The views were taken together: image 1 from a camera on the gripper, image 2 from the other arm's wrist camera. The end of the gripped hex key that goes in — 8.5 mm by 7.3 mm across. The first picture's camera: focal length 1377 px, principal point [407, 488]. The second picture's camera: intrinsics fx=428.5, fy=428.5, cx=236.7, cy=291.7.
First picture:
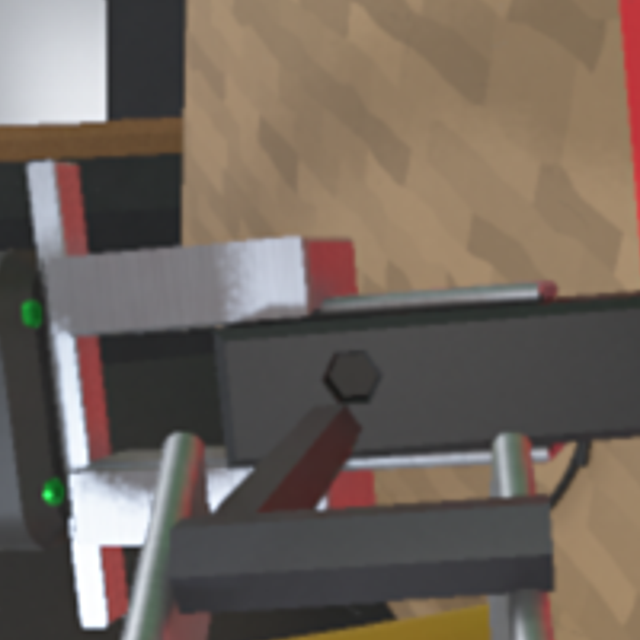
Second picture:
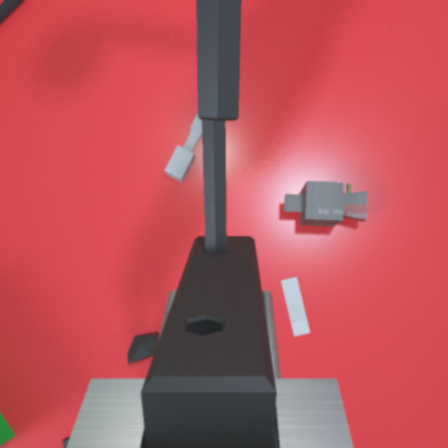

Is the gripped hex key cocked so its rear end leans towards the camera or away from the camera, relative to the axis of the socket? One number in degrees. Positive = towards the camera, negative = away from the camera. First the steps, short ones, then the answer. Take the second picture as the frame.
If it were straight, the gripped hex key would be seen about 90° from end-on
It's seen about 86° from end-on
Its rear end leans 90 - 86 = 4° towards the camera, so its tip points away from the camera
Answer: 4

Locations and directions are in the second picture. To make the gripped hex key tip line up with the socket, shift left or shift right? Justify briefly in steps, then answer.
Tip at [218, 119], socket at [204, 324]
Gap along the axis ≈ 42.8 mm
Pushed straight in, it lands at [221, 327]
Its miss has a component of 17.3 px right
Scale that way ≈ 4.49 px/mm
Offset = 17.3 / 4.49 = 3.9 mm
Answer: left

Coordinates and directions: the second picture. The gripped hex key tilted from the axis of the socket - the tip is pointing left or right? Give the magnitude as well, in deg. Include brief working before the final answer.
Tip at [218, 119]
10 mm back along its center line: [219, 57]
If it were straight, that would be at [217, 57]
The difference has a component of 1.3 px right
At about 5.74 px/mm, that's 1.3 / 5.74 = 0.2 mm
Its rear end leans asin(0.2 / 10) = 1° that way, so its tip points left
Answer: left, 1 degree

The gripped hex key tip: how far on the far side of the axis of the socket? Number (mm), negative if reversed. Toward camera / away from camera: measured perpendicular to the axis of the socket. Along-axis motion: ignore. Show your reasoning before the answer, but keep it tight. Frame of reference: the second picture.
Tip at [218, 119], socket at [204, 324]
Gap along the axis ≈ 42.8 mm
Pushed straight in, it lands at [221, 327]
Its miss has a component of 3.4 px towards the camera
Scale that way ≈ 2.02 px/mm
Offset = 3.4 / 2.02 = 1.7 mm
Answer: -1.7
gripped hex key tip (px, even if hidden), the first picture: [332, 430]
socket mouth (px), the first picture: [352, 377]
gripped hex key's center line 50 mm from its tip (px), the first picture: [278, 500]
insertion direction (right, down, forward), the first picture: [0.00, -0.16, 0.99]
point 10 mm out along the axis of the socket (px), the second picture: [203, 283]
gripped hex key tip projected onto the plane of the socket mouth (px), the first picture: [345, 401]
